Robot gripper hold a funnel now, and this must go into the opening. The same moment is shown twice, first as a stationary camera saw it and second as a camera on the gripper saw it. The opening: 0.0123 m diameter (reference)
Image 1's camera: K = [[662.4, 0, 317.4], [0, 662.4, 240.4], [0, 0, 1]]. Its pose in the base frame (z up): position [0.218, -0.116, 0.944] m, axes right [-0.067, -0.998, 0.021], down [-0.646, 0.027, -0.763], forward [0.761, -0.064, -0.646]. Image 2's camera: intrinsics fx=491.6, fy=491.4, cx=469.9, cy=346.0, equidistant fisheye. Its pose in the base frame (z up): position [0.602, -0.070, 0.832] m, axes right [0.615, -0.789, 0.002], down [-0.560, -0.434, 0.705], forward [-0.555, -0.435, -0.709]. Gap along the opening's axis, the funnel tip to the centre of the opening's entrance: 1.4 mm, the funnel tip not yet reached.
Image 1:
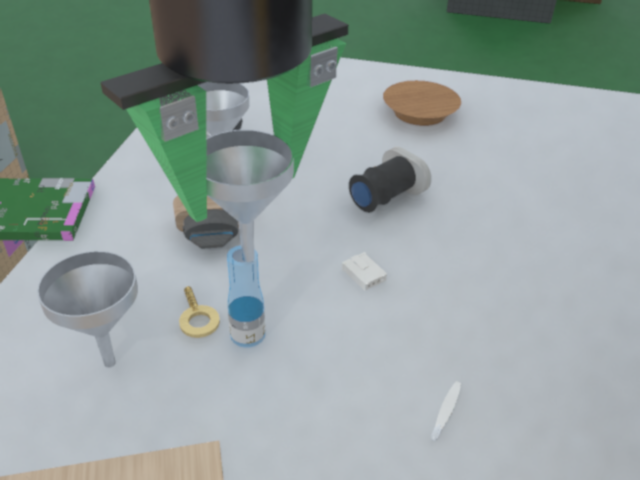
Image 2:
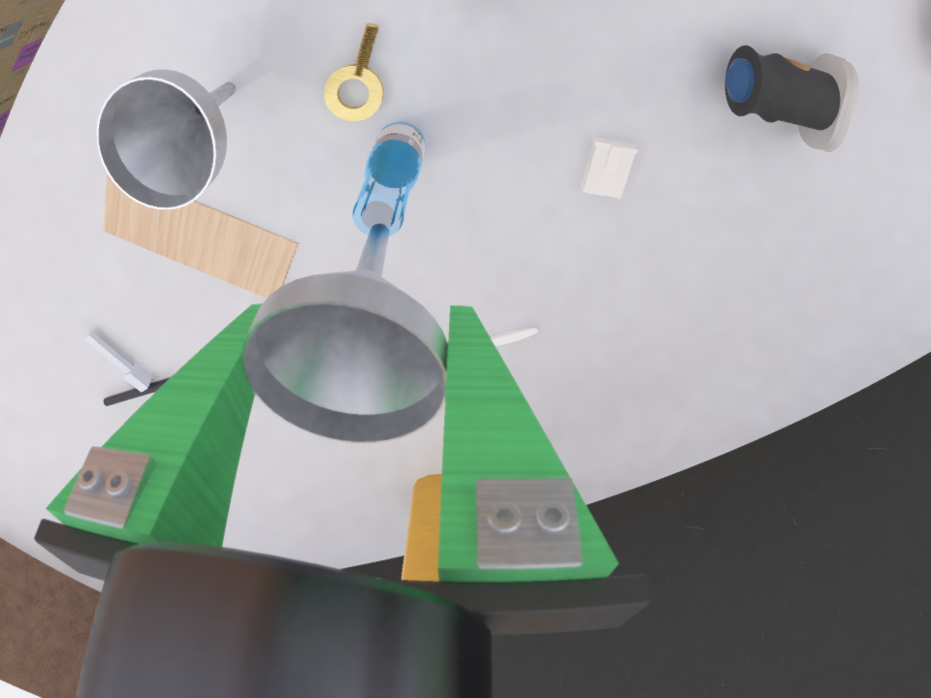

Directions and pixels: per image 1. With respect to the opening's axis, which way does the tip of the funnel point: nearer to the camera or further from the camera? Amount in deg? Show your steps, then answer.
Tip at (248,258)
50 mm back along its center line: (244,189)
If it were straight, that would be at (244,189)
The difference has a component of 0.0 px further from the camera
At about 1.08 px/mm, that's 0.0 / 1.08 = 0.0 mm
Its back end leans asin(0.0 / 50) = 0° that way
Final answer: 0 degrees
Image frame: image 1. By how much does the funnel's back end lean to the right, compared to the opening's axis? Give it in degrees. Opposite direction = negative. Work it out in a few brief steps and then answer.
Tip at (248,258)
50 mm back along its center line: (244,189)
If it were straight, that would be at (244,189)
The difference has a component of 0.1 px to the right
At about 1.86 px/mm, that's 0.1 / 1.86 = 0.1 mm
Its back end leans asin(0.1 / 50) = 0° that way
Final answer: 0
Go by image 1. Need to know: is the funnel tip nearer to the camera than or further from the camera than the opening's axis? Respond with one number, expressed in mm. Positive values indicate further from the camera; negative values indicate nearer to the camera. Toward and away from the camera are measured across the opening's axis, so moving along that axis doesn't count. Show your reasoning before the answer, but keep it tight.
Image 1: tip at (248,258), opening at (242,255)
Image 2: tip at (379,231), opening at (377,216)
Let g be the gap along the axis, d the offset away from image 1's camera, and s the offset to the right in image 1
s ≈ 3.4 mm
In image 1 it looks -1.9 mm out along the axis: 0.75 g + 0.66 d = -1.9
In image 2 it looks 5.1 mm out along the axis: 0.52 g - 0.83 d + 0.2 s = 5.1
Solving: g = 1.4 mm, d = -4.5 mm
Final answer: -4.5
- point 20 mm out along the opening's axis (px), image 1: (240,229)
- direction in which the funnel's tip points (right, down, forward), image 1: [-0.02, 0.76, 0.65]
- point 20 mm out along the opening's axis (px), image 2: (368,247)
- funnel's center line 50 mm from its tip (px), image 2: (355,326)
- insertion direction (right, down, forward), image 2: [0.00, -0.71, 0.71]
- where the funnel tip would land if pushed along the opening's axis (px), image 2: (380,229)
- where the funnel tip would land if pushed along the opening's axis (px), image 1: (248,259)
